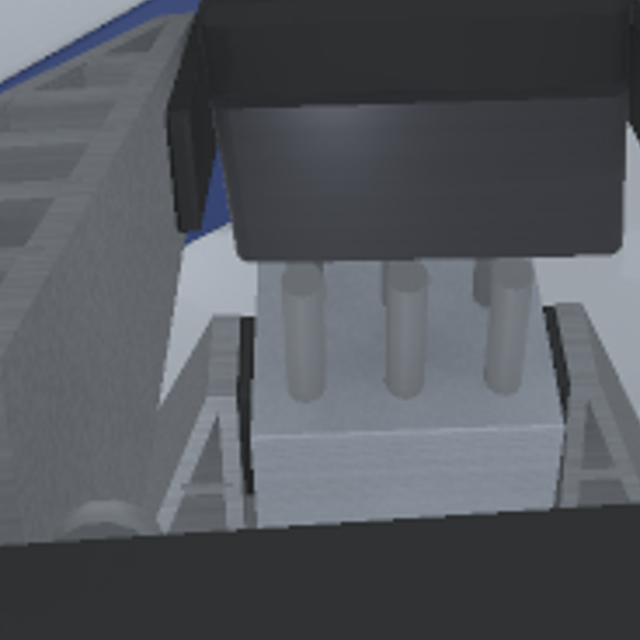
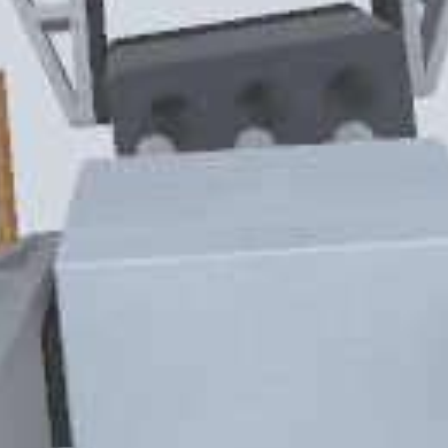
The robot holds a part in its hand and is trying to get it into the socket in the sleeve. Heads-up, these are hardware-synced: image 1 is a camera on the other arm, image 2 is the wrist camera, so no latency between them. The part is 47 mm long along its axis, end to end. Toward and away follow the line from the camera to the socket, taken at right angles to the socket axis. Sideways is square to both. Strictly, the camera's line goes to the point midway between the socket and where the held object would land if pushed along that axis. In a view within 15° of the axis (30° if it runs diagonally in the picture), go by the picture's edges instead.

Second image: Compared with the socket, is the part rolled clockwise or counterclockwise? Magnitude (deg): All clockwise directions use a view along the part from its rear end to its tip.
Clockwise, 4°
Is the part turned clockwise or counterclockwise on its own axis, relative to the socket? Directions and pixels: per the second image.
Clockwise
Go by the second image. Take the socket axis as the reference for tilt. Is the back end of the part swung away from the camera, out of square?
Yes
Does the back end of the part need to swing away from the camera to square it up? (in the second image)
No
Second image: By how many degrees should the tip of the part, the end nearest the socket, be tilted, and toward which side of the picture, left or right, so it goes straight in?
5° to the left
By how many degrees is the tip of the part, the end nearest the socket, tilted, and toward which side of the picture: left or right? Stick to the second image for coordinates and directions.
5° to the right
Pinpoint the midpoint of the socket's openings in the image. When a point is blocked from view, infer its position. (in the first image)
[427, 164]
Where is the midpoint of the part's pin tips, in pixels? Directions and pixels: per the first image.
[404, 232]
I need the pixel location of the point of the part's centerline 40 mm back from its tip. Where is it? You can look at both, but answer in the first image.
[399, 431]
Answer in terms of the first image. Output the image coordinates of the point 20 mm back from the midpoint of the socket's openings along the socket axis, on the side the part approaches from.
[435, 291]
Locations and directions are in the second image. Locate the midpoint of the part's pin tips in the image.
[257, 194]
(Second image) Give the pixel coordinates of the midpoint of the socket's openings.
[269, 153]
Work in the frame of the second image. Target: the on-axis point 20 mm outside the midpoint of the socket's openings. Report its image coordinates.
[291, 193]
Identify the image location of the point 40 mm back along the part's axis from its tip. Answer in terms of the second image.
[280, 351]
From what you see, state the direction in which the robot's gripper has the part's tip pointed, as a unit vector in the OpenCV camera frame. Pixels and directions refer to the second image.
[-0.01, -0.21, 0.98]
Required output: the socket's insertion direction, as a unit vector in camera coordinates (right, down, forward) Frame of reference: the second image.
[-0.07, -0.13, 0.99]
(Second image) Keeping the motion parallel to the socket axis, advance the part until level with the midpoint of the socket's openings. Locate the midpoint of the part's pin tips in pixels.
[246, 169]
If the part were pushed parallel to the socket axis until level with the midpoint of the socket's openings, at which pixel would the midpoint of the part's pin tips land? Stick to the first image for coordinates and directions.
[398, 154]
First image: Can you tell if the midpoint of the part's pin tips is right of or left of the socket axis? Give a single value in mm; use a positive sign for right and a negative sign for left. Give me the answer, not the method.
-3.2
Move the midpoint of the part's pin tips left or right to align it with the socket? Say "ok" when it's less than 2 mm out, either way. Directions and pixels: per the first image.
Right
